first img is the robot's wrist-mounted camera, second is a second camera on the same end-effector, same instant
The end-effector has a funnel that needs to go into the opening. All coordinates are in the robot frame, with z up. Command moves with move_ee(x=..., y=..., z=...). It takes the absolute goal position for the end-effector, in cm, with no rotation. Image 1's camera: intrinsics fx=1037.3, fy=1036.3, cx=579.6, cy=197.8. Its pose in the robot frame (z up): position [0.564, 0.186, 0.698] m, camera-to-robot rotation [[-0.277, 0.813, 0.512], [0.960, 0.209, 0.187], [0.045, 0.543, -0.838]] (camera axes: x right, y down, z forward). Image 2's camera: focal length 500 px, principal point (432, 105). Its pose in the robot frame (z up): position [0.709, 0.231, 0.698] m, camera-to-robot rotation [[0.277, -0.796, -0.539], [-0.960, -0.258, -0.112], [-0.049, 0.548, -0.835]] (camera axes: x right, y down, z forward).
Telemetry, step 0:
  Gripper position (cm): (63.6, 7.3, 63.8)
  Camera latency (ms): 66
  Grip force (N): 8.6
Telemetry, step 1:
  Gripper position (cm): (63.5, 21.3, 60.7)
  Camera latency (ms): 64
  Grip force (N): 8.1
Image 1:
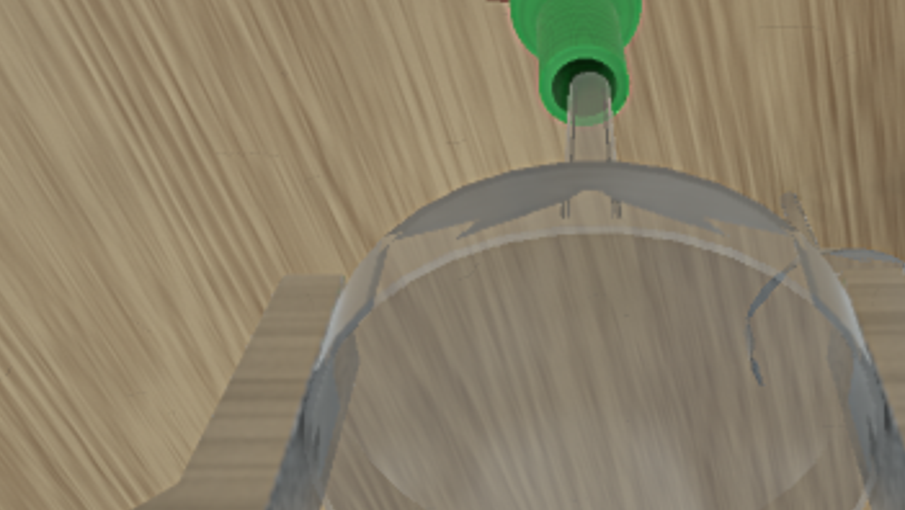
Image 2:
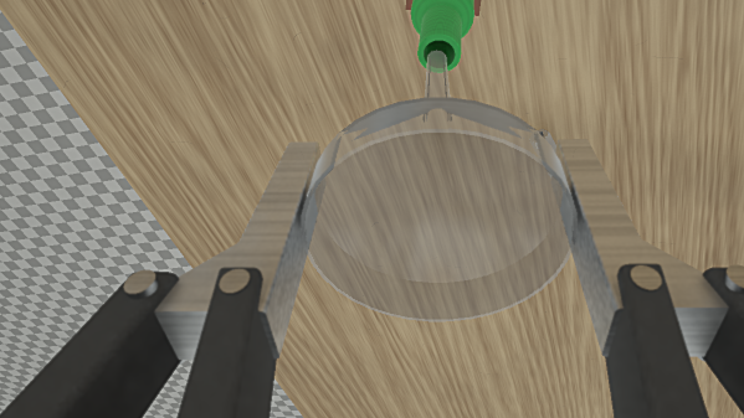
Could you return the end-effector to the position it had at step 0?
move_ee(x=63.6, y=7.3, z=63.8)

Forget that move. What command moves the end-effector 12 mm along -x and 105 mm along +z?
move_ee(x=62.3, y=21.3, z=71.2)

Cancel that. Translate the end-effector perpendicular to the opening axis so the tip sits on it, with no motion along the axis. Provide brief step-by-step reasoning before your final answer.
Now at (63.5, 21.3, 60.7)
Move by (0.1, 0.0, 0.0)
x: 63.5 + 0.1 = 63.6
y: 21.3 + 0.0 = 21.3
z: 60.7 + 0.0 = 60.7
Answer: move_ee(x=63.6, y=21.3, z=60.7)
